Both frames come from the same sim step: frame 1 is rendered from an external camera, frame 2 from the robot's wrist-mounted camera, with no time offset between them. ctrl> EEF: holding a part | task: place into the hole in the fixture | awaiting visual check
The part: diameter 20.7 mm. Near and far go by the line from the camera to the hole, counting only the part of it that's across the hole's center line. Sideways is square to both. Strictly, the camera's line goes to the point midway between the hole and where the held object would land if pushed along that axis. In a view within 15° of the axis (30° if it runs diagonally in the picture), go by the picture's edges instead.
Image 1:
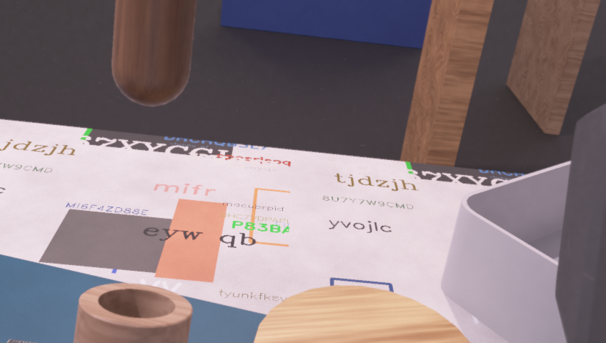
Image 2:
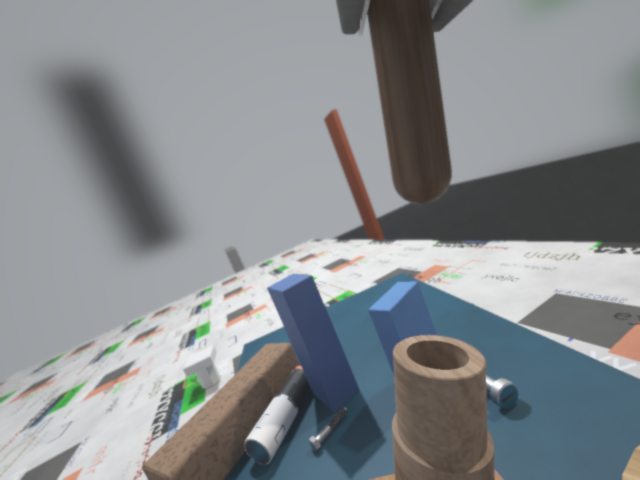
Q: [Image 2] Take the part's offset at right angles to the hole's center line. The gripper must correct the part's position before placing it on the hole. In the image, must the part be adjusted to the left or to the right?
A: To the right
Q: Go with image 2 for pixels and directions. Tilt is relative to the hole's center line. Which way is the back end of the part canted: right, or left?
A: It's canted left.
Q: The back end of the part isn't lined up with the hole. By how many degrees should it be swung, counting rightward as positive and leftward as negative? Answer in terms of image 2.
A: +5°
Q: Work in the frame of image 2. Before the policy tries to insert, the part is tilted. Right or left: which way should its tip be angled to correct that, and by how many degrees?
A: Left, 5 degrees
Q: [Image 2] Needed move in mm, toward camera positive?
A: 4.8 mm
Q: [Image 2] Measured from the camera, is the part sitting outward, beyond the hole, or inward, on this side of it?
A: Outward
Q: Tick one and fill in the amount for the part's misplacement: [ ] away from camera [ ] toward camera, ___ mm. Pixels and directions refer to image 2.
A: Away from camera, 4.8 mm
